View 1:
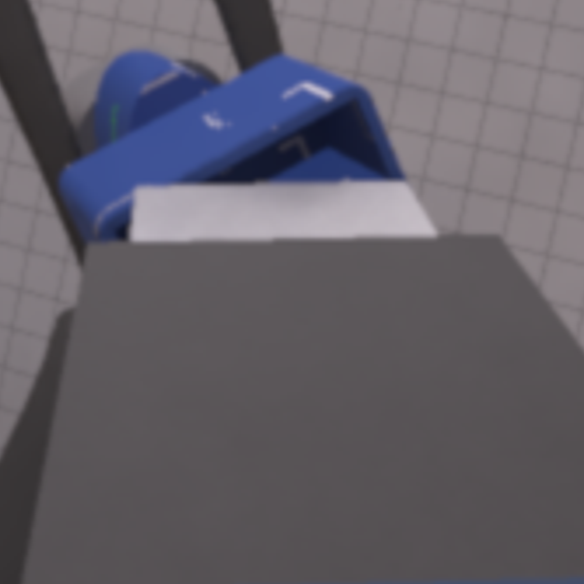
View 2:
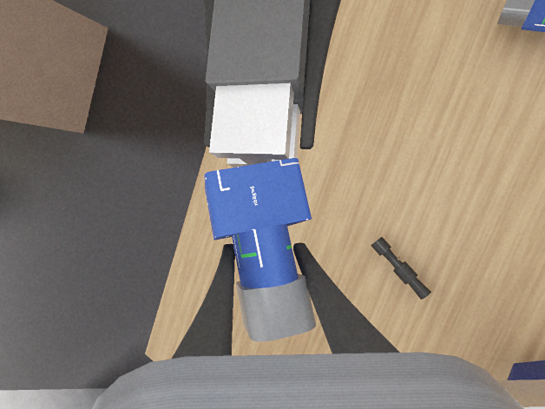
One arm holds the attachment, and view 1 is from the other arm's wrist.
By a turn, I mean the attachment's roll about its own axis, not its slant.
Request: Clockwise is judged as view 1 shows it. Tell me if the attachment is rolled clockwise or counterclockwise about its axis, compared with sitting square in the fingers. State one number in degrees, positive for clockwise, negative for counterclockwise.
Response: -5.9

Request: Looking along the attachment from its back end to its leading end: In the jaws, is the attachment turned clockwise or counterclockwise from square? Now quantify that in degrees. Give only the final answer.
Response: Clockwise, 5.9°

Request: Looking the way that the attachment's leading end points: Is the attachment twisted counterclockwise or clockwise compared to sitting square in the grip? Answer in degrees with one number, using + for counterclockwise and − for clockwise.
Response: -5.9
